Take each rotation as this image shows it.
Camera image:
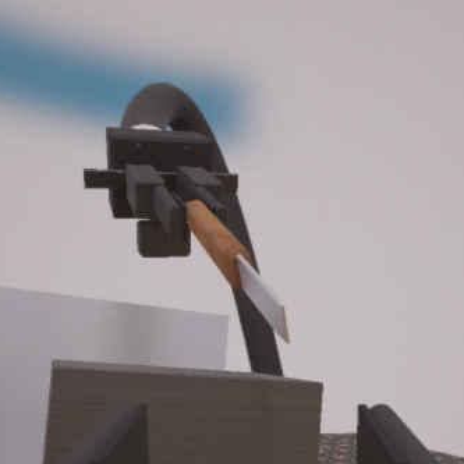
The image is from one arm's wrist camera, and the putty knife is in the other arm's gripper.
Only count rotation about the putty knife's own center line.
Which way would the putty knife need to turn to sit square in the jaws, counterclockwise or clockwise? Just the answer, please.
clockwise
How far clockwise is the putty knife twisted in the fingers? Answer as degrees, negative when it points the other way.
-15
